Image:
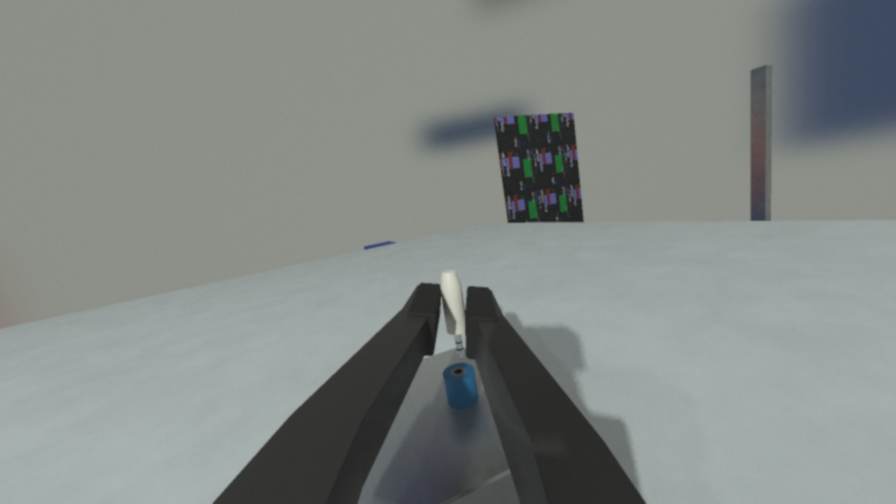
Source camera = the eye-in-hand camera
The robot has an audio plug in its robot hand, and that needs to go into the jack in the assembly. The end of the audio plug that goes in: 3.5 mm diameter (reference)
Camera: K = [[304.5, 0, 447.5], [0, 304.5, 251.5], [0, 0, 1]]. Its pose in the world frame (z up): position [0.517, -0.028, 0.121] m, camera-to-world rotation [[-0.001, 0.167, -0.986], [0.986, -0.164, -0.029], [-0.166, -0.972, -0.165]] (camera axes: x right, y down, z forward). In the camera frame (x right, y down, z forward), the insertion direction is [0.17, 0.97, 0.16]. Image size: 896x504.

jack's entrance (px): (458, 371)
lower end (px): (461, 357)
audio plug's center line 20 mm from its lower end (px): (455, 318)
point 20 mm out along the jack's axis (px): (451, 333)
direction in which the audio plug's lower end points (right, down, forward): [0.14, 0.98, 0.17]
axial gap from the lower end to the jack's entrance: 7.3 mm
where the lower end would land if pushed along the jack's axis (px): (463, 370)

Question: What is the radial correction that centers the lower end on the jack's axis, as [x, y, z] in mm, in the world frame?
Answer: [0.0, -2.5, 0.0]

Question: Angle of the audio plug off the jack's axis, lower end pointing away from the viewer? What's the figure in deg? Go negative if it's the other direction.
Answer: 0.1

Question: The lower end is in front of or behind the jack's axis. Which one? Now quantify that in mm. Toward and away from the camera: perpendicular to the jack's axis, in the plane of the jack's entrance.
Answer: 0.2 mm in front

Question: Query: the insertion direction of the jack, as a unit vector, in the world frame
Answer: [0.00, 0.00, -1.00]

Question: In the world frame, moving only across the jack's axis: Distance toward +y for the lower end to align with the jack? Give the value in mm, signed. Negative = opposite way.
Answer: -2.5
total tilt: 1.5°
